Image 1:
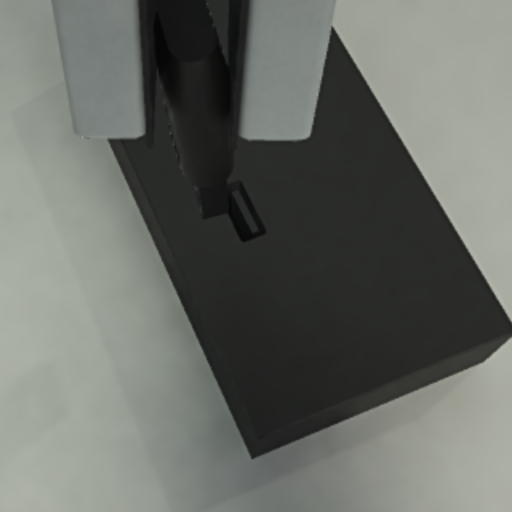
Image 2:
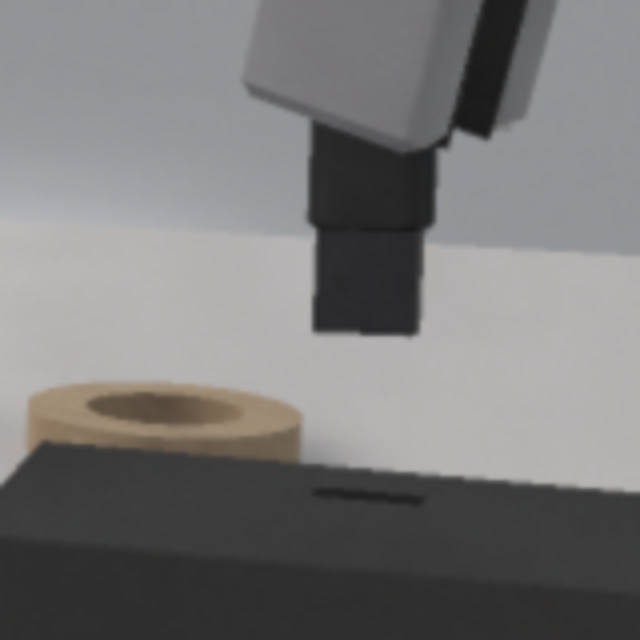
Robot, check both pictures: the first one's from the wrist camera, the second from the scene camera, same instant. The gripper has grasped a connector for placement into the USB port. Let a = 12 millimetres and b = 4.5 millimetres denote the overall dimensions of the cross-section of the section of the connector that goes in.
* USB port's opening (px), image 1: (241, 210)
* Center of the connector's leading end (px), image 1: (206, 184)
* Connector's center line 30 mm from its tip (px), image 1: (191, 62)
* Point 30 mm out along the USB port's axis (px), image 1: (250, 102)
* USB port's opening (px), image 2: (369, 496)
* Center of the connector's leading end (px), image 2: (365, 333)
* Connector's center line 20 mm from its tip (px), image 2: (373, 156)
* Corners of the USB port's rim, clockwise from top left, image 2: (316, 486), (426, 496), (422, 506), (311, 496)
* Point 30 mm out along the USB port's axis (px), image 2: (391, 233)
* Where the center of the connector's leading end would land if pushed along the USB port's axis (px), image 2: (353, 479)
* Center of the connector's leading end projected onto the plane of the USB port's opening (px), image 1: (206, 237)
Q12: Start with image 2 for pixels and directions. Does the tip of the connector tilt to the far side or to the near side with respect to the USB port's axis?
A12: Near side
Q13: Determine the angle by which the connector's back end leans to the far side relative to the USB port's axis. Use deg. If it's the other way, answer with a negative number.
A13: 5
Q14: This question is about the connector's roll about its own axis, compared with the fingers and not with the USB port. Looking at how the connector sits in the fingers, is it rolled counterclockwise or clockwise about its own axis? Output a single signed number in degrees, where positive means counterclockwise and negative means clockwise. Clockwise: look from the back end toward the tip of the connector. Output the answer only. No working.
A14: 15
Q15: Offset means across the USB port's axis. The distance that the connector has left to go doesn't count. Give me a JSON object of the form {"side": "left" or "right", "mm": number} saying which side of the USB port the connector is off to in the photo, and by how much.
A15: {"side": "left", "mm": 2.0}
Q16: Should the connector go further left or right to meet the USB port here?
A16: right
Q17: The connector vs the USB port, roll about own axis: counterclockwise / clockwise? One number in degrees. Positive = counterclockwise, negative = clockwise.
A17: -8
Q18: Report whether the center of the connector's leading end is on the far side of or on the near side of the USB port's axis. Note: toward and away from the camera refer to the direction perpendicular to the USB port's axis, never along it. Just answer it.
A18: Far side
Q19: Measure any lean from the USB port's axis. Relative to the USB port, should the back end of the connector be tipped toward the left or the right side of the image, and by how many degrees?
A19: Toward the right side, 2 degrees
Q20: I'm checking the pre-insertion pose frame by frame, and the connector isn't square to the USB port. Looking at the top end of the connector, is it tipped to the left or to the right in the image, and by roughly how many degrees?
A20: To the left, about 2°
